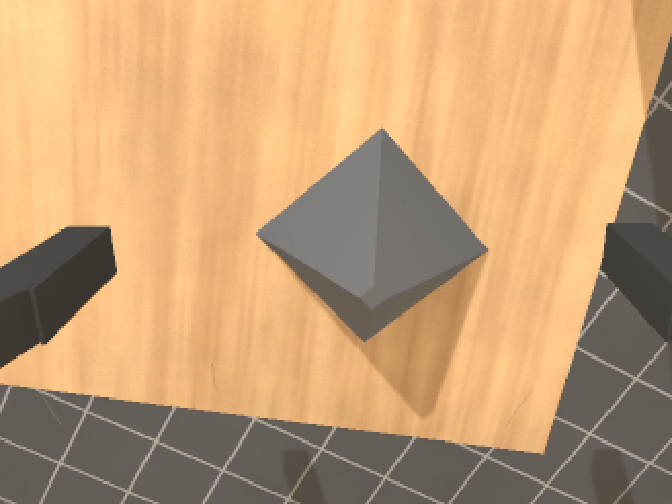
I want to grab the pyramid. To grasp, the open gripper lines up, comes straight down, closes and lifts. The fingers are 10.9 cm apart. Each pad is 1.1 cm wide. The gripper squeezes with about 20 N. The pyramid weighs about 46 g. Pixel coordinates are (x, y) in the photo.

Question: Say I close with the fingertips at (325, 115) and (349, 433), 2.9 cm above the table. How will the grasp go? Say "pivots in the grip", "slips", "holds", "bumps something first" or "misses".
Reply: slips
